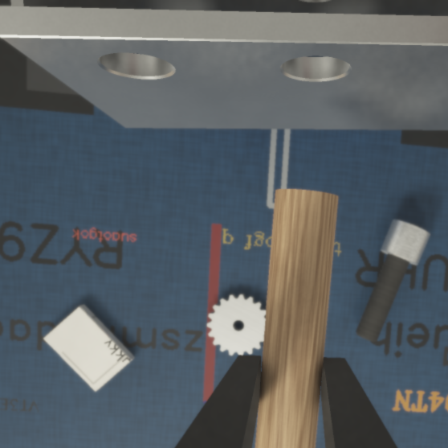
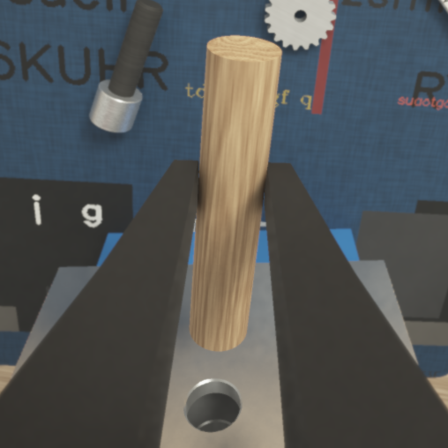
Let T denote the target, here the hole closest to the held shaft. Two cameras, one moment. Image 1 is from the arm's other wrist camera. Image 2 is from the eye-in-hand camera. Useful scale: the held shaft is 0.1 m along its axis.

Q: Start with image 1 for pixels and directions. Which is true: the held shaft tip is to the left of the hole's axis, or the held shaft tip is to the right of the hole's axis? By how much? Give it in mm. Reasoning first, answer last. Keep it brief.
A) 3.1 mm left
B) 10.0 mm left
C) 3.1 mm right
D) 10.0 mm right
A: Tip at (307, 193), hole at (315, 69)
Gap along the axis ≈ 35.8 mm
Pushed straight in, it lands at (305, 72)
Its miss has a component of 10.4 px to the left
Scale that way ≈ 3.35 px/mm
Offset = 10.4 / 3.35 = 3.1 mm
So: A
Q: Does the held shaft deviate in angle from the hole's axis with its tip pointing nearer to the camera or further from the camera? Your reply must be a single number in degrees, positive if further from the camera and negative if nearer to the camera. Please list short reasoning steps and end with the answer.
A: If it were straight, the held shaft would be seen about 84° from end-on
It's seen about 84° from end-on
Its rear end leans 84 - 84 = 0°
So: 0
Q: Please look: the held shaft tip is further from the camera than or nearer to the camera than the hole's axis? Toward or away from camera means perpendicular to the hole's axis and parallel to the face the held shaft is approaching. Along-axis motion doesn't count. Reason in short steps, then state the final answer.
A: Image 1: tip at (307, 193), hole at (315, 69)
Image 2: tip at (218, 327), hole at (213, 404)
Let g be the gap along the axis, d the offset away from image 1's camera, and s the offset to the right in image 1
s ≈ -3.1 mm
In image 1 it looks 34.6 mm out along the axis: 0.95 g + 0.32 d = 34.6
In image 2 it looks 22.7 mm out along the axis: 0.59 g + 0.8 d + 0.05 s = 22.7
Solving: g = 35.7 mm, d = 2.3 mm
So: further
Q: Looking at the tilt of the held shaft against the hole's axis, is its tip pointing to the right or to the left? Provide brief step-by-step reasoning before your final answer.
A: Tip at (307, 193)
50 mm back along its center line: (293, 352)
If it were straight, that would be at (309, 353)
The difference has a component of 15.7 px to the left
At about 3.12 px/mm, that's 15.7 / 3.12 = 5.0 mm
Its rear end leans asin(5.0 / 50) = 6° that way, so its tip points to the right
So: right
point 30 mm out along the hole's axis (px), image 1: (316, 173)
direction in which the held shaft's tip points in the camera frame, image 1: [0.09, -0.99, -0.11]
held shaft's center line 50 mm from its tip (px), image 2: (229, 206)
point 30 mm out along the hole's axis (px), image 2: (209, 345)
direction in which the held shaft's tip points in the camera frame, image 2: [-0.11, 0.90, 0.43]
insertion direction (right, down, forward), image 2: [-0.01, 0.90, 0.44]
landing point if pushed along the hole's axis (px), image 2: (221, 398)
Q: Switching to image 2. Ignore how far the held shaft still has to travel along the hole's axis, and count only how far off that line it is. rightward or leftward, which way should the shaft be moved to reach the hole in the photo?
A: leftward
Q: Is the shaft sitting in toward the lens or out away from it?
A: out
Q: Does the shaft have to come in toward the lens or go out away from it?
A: in
